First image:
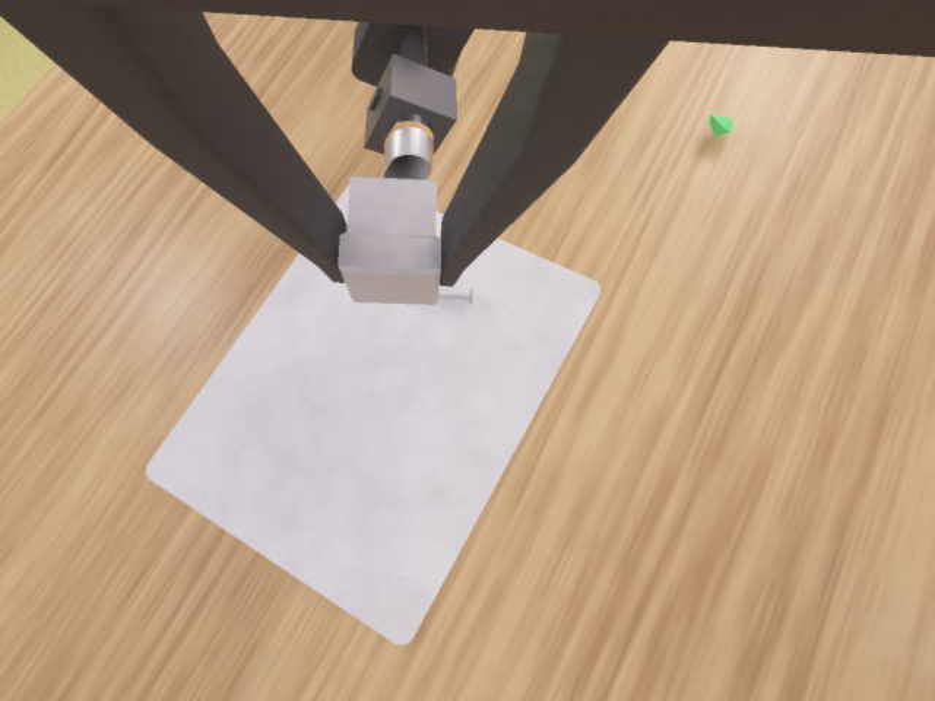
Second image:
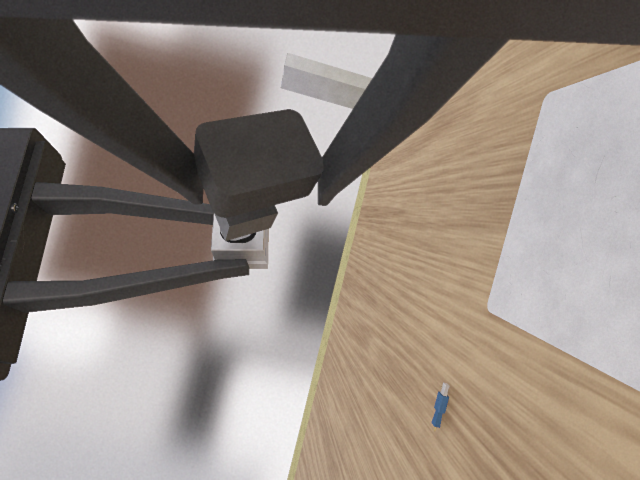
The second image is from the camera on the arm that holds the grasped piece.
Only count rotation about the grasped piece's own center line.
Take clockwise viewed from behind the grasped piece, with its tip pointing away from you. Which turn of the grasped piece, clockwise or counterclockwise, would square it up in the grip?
clockwise
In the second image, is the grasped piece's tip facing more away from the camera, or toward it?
away
